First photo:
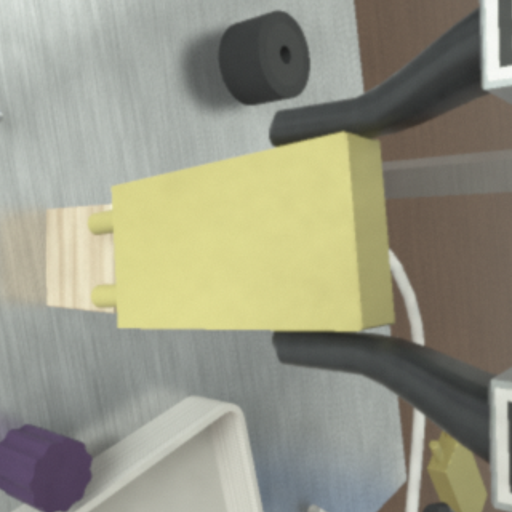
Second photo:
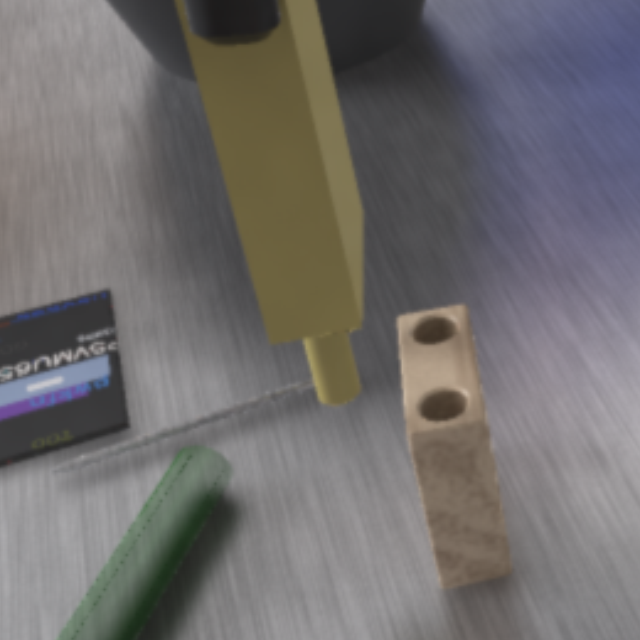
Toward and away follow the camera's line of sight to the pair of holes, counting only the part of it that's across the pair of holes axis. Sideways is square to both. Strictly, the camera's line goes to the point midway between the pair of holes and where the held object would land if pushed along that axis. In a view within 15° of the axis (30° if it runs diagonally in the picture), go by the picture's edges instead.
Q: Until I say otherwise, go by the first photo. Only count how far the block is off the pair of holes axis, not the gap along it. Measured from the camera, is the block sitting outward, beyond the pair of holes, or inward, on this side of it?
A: Inward
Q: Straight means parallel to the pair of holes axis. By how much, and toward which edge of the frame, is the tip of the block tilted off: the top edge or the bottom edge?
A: 4° toward the bottom edge
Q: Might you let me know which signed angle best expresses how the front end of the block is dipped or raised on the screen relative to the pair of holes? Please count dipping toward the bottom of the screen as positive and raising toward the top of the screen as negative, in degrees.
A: +4°
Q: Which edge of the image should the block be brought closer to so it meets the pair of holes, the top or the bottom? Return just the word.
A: top
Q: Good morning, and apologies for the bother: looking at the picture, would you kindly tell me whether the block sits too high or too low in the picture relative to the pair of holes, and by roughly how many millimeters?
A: Too low, by 0.7 mm
